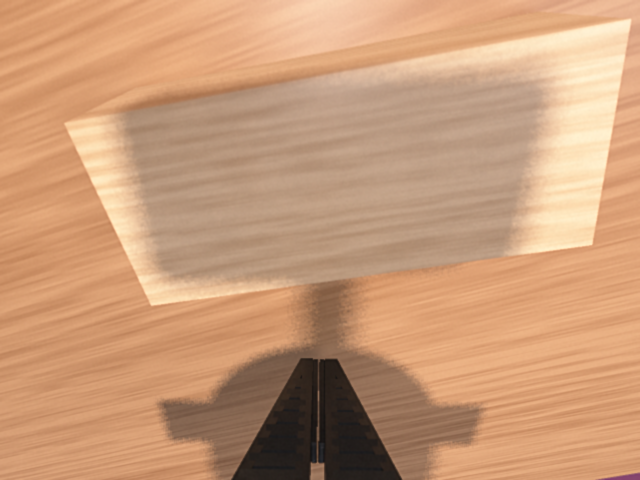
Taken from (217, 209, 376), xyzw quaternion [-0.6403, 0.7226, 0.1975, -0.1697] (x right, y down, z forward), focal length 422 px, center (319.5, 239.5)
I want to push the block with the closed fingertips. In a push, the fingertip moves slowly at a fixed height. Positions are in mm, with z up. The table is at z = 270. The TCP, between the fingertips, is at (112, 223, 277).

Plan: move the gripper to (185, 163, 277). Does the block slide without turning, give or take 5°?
No
